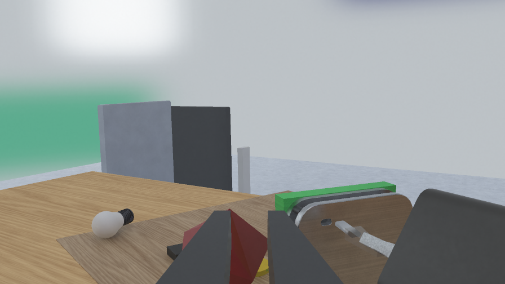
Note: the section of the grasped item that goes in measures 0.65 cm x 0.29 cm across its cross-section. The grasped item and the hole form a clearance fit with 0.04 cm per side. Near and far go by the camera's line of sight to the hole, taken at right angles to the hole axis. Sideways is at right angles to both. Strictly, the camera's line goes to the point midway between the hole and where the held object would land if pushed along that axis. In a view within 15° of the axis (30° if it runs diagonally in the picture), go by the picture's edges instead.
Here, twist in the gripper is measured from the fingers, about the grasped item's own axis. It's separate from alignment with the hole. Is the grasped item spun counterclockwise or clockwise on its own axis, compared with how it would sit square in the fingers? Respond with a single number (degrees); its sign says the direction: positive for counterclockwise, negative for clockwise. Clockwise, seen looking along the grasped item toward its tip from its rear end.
32

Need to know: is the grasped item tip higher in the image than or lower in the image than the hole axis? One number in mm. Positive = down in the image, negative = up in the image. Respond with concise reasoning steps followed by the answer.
Tip at [339, 223], hole at [326, 222]
Gap along the axis ≈ 11.7 mm
Pushed straight in, it lands at [328, 217]
Its miss has a component of 5.2 px up in the image
Scale that way ≈ 1.69 px/mm
Offset = 5.2 / 1.69 = 3.1 mm
Answer: -3.1

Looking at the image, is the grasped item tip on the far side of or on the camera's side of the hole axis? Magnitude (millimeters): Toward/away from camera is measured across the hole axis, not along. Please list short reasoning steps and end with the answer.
Tip at [339, 223], hole at [326, 222]
Gap along the axis ≈ 11.7 mm
Pushed straight in, it lands at [328, 217]
Its miss has a component of 0.3 px away from the camera
Scale that way ≈ 1.42 px/mm
Offset = 0.3 / 1.42 = 0.2 mm
Answer: Far side, 0.2 mm

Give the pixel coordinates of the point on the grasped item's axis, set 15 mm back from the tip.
[354, 233]

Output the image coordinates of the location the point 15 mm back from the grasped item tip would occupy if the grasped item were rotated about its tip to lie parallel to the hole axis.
[354, 231]
